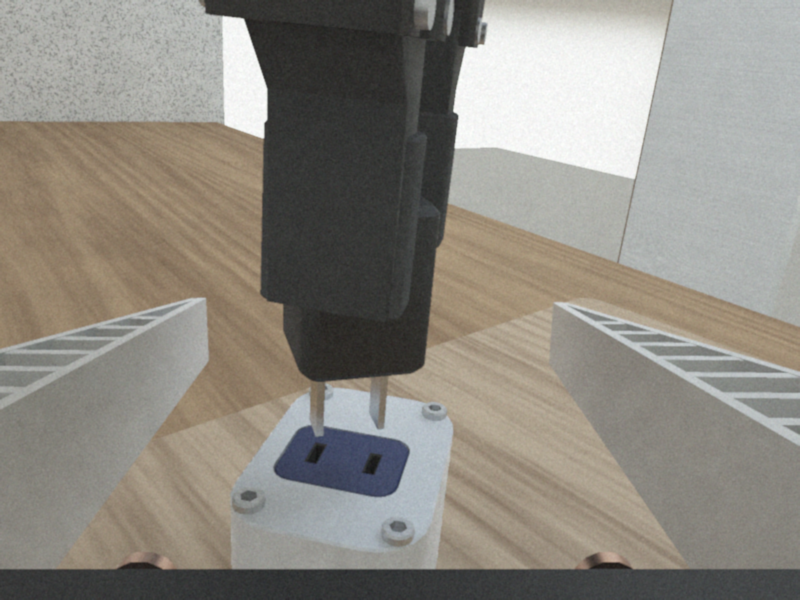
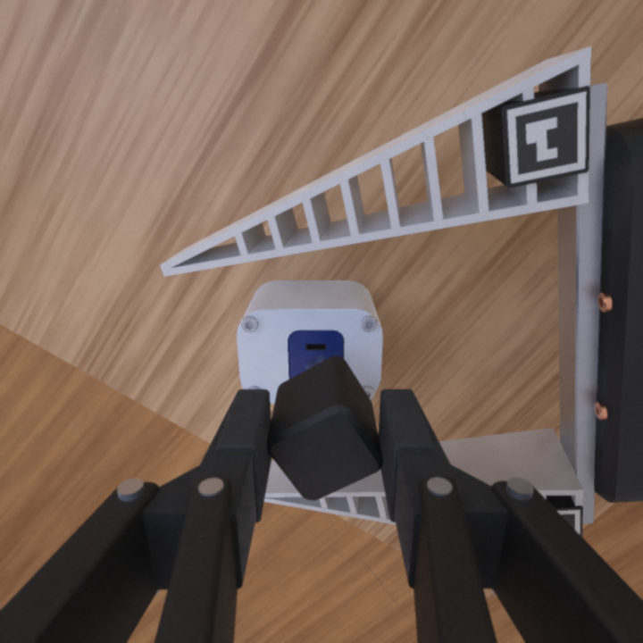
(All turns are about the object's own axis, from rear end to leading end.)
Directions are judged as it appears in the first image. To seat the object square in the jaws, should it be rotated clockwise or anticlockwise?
clockwise

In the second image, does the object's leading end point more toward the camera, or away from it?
away

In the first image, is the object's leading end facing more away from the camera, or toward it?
away
